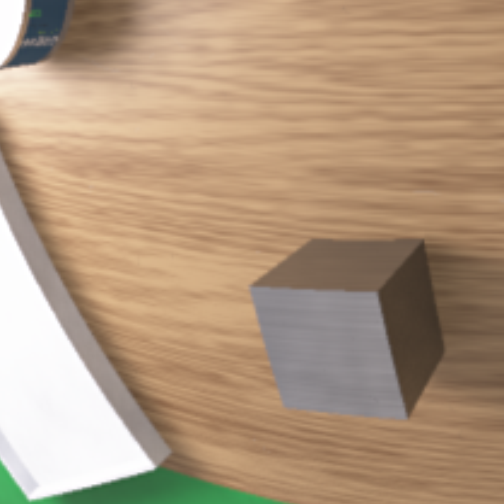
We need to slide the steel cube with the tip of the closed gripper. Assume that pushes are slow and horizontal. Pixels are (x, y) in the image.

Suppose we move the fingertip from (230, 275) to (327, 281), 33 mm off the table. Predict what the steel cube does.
It slides, and turns clockwise by about 35° (seen from above).
